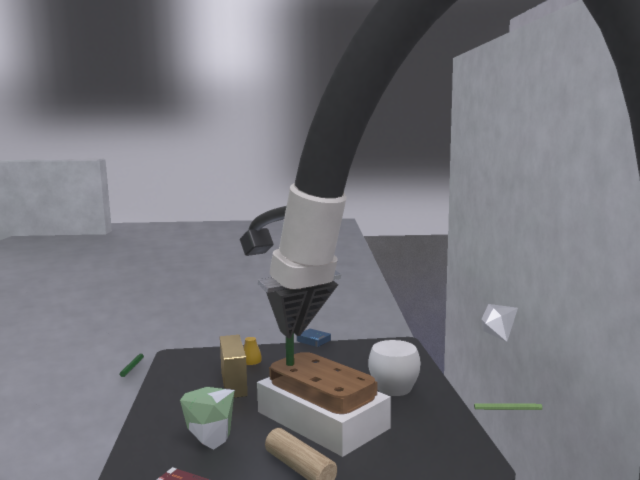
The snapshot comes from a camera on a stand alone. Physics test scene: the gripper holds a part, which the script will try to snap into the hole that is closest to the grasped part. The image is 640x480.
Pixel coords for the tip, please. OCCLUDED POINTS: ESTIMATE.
[290, 364]

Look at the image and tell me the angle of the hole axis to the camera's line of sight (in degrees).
66 degrees

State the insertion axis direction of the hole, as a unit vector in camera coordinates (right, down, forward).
[0.02, 0.98, 0.20]

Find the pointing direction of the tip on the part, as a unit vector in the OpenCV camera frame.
[0.01, 0.98, 0.19]

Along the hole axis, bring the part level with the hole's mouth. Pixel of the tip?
[290, 370]

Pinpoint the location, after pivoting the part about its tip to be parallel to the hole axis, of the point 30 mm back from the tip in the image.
[289, 338]

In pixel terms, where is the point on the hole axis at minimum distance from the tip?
[293, 364]

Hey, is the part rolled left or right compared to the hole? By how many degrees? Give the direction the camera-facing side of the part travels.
Unclear from this view: somewhere between 32 degrees left and 24 degrees right. A closer look or another angle would help.

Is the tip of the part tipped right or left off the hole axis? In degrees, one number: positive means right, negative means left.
0
